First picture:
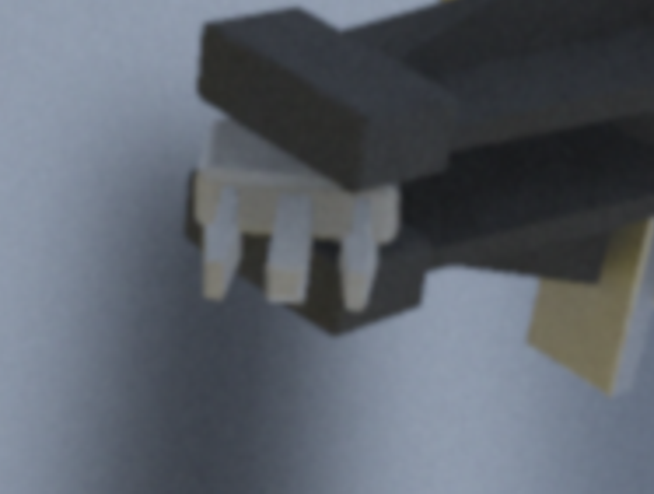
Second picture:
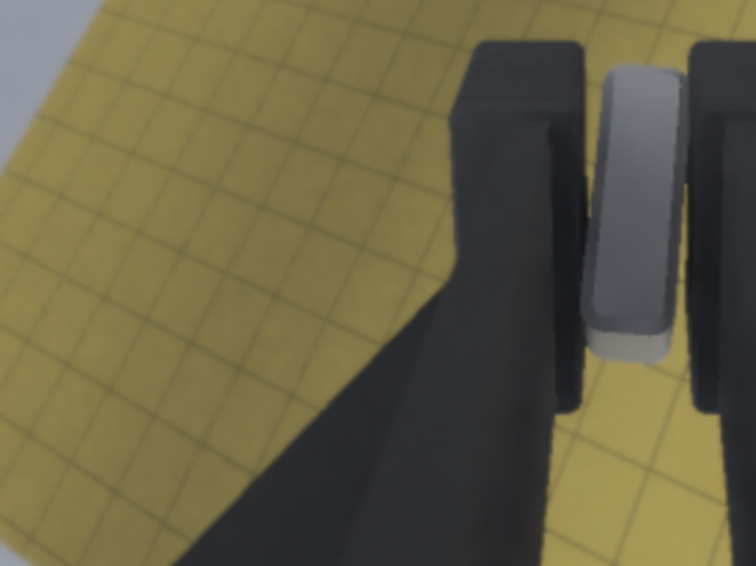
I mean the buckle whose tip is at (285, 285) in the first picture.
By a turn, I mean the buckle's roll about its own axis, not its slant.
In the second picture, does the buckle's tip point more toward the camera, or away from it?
away
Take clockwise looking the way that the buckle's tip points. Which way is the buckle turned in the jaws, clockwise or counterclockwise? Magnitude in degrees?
clockwise, 5 degrees
